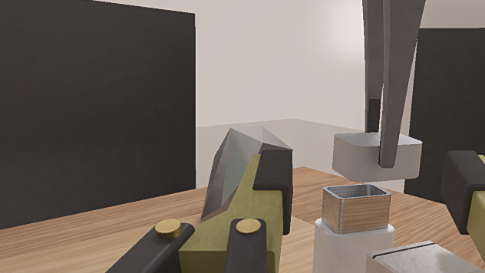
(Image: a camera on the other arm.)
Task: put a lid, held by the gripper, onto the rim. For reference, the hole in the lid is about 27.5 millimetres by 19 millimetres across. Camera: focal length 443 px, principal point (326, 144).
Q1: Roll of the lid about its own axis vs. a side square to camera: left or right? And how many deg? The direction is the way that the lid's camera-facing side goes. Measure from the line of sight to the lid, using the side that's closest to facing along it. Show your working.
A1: Across its lower end, its midline runs from (340, 174) to (406, 169)
Square to the camera, that would run from (336, 168) to (414, 176)
So it's rolled about 33° right
Final answer: 33° right
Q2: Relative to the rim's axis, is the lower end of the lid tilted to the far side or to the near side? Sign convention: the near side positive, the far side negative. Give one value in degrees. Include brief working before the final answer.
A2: If it were straight, the lid would be seen about 76° from end-on
It's seen about 74° from end-on
Its top leans 76 - 74 = 2° to the near side, so its lower end points to the far side
Final answer: -2
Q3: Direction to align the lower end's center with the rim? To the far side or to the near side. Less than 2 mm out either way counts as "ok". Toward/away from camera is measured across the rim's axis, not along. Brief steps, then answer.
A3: Lower end at (374, 172), rim at (356, 190)
Gap along the axis ≈ 12.7 mm
Pushed straight on, it lands at (372, 202)
Its miss has a component of 10.0 px to the near side
Scale that way ≈ 0.69 px/mm
Offset = 10.0 / 0.69 = 14.5 mm
Final answer: Far side
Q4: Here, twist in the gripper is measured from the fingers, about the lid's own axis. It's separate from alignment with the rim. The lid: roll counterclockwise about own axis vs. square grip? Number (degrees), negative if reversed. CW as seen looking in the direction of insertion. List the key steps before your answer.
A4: Across its lower end, its midline runs from (340, 174) to (406, 169)
Square in the fingers, that would run from (336, 170) to (412, 173)
So it's rolled about 20° counterclockwise
Final answer: 20
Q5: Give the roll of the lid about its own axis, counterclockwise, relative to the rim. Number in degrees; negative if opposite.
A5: 1
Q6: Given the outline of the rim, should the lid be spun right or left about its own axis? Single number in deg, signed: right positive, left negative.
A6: -1
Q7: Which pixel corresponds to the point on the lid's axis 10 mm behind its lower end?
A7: (376, 148)
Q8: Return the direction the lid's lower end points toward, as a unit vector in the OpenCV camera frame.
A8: [-0.06, 0.97, 0.22]
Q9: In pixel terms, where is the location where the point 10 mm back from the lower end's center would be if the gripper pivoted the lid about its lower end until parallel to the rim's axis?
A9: (376, 148)
